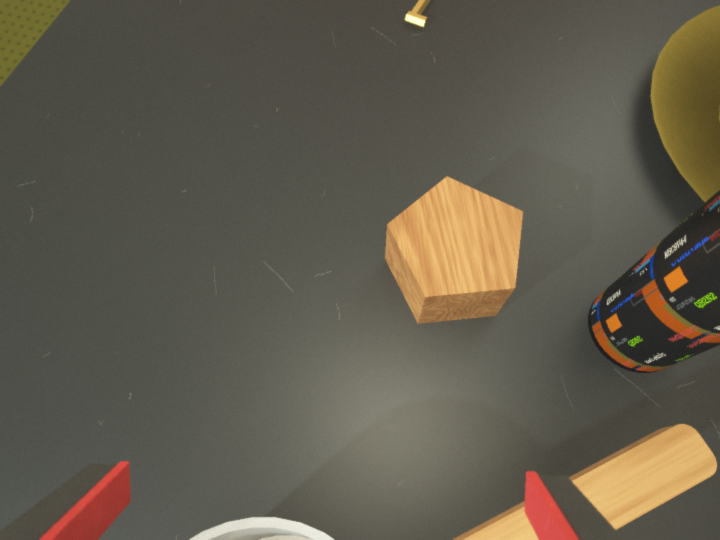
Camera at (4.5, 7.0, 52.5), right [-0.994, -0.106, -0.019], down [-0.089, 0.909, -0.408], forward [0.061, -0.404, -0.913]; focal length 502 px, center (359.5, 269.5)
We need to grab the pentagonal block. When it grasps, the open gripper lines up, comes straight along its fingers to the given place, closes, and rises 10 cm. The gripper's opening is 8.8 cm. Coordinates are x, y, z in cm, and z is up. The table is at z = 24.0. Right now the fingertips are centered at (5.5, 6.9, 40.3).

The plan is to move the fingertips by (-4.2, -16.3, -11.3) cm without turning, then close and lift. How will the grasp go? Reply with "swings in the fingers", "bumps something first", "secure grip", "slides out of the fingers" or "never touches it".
never touches it

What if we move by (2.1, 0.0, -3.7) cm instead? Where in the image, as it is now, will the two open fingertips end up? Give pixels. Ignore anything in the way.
(116, 475) and (415, 483)

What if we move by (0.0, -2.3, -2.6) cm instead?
(193, 396) and (497, 402)
